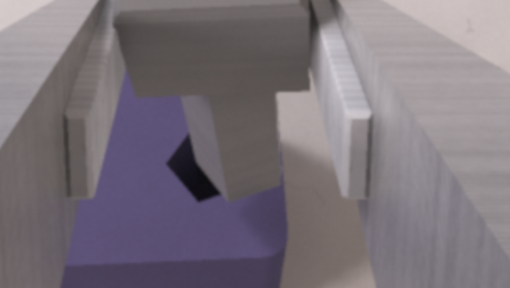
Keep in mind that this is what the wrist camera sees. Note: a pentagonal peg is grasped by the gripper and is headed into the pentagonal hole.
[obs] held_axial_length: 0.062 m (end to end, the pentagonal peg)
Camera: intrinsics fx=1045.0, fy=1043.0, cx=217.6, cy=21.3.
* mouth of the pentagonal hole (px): [210, 161]
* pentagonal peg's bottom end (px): [242, 160]
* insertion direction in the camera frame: [0.00, 0.53, 0.85]
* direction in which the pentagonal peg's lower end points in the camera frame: [0.08, 0.52, 0.85]
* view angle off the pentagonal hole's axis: 24 degrees
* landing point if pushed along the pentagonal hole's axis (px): [241, 190]
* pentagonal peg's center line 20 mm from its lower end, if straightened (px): [245, 103]
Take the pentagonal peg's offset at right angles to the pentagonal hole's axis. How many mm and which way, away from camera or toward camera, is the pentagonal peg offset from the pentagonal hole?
5.2 mm toward the camera.
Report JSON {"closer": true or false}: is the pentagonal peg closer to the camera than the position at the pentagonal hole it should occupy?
{"closer": true}
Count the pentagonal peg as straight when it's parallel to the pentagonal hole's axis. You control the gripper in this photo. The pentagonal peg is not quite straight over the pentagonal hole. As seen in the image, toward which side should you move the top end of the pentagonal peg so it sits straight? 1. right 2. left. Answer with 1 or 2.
1
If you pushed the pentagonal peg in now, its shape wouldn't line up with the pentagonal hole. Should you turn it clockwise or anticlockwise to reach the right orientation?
Turn it anticlockwise.
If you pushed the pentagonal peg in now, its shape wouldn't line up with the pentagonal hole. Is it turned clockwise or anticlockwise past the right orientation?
It's turned clockwise past it.
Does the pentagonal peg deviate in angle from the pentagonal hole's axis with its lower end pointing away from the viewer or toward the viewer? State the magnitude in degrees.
away, 1 degree
